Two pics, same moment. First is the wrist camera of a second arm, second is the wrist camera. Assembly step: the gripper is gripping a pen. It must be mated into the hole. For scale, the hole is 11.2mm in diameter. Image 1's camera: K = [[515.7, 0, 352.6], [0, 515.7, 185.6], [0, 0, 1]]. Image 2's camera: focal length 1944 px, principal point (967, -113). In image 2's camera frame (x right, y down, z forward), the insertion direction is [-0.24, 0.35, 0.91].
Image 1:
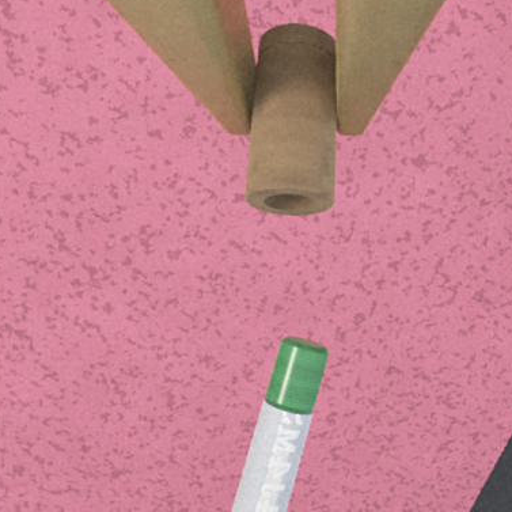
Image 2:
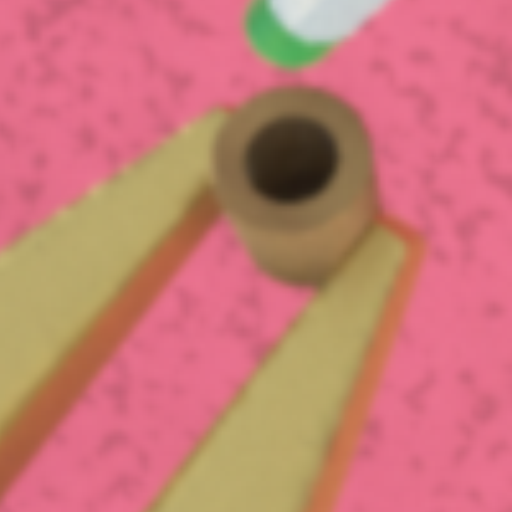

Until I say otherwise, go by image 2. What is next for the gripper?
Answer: Swing the pen's back end 18° to the left, pivoting on its leading end. Shift the pen 0.8 mm to the left and 8.9 mm toward the bottom of the picture. Then guide it straight in.
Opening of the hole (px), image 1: (290, 202)
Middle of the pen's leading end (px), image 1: (306, 341)
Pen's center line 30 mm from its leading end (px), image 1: (264, 492)
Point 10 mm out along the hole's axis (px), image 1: (287, 248)
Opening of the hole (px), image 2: (291, 159)
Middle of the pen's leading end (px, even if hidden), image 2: (290, 24)
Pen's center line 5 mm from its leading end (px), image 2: (301, 13)
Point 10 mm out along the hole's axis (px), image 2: (285, 140)
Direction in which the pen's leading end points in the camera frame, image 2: [-0.52, 0.31, 0.79]
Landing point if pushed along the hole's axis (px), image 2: (307, 88)
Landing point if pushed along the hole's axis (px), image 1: (312, 214)
